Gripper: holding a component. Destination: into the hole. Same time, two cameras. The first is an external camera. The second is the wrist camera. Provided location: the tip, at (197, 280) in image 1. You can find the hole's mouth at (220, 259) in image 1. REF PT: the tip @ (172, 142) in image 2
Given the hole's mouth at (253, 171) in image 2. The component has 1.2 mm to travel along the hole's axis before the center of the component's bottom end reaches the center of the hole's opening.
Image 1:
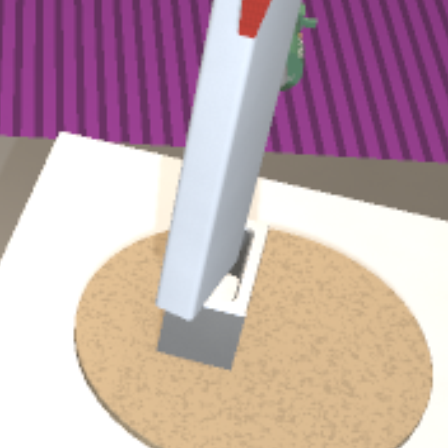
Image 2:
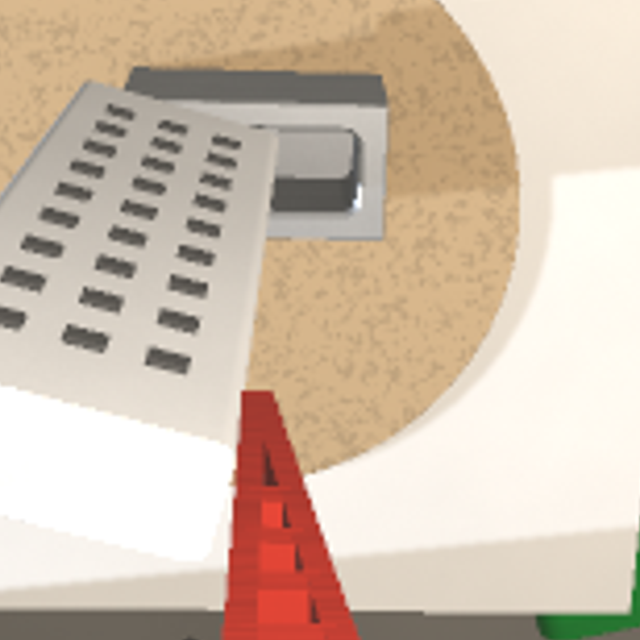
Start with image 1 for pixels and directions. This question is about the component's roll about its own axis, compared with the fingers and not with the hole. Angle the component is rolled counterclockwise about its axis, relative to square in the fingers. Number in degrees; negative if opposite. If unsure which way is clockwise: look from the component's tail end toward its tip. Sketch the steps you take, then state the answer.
Across its tip, its midline runs from (178, 272) to (216, 288)
Square in the fingers, that would run from (176, 275) to (217, 285)
So it's rolled about 15° clockwise
Answer: -15
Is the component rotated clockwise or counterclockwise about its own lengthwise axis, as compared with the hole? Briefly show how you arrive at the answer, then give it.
Across its tip, its midline runs from (178, 272) to (216, 288)
Matched to the hole, that would run from (176, 275) to (217, 285)
So it's rolled about 15° clockwise
Answer: clockwise
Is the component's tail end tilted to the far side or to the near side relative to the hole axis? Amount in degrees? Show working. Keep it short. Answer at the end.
Tip at (197, 280)
50 mm back along its center line: (221, 169)
If it were straight, that would be at (223, 166)
The difference has a component of 2.7 px to the near side
At about 1.93 px/mm, that's 2.7 / 1.93 = 1.4 mm
Its tail end leans asin(1.4 / 50) = 2° that way, so its tip points to the far side
Answer: 2° to the near side
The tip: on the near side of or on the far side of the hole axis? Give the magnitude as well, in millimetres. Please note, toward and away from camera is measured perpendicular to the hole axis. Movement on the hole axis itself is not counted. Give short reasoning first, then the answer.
Image 1: tip at (197, 280), hole at (220, 259)
Image 2: tip at (172, 142), hole at (253, 171)
Let g be the gap along the axis, d the offset away from image 1's camera, and s the offset to the right in image 1
s ≈ -6.2 mm
In image 1 it looks -8.9 mm out along the axis: 0.75 g + 0.66 d + 0.01 s = -8.9
In image 2 it looks -15.4 mm across the axis (right is positive): 0.99 d + 0.1 s = -15.4
Solving: g = 1.4 mm, d = -14.9 mm
Answer: 14.9 mm to the near side
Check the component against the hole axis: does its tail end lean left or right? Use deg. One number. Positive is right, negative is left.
0
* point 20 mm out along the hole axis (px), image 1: (231, 216)
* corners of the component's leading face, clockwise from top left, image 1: (202, 241), (239, 257), (191, 321), (153, 304)
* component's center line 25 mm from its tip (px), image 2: (157, 180)
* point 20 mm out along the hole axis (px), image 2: (250, 203)
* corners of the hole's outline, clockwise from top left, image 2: (147, 127), (359, 133), (356, 214), (148, 209)
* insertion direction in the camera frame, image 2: [-0.04, -0.32, 0.95]
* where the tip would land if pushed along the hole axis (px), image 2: (173, 141)
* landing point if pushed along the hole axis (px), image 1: (196, 283)
